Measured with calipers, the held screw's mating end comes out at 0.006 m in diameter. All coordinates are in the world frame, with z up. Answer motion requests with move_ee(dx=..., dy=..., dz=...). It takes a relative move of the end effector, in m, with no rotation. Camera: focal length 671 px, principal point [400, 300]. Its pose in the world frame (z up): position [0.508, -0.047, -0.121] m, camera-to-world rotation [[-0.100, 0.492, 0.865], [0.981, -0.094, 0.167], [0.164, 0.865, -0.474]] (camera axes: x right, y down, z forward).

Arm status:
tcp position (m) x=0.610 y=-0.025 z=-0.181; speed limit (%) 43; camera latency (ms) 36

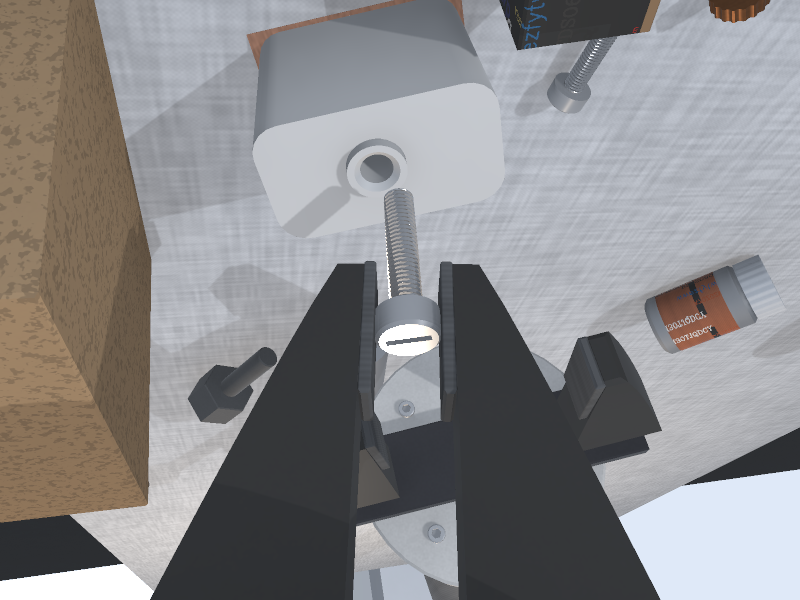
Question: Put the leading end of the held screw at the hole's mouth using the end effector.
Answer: move_ee(dx=0.005, dy=-0.002, dz=-0.011)
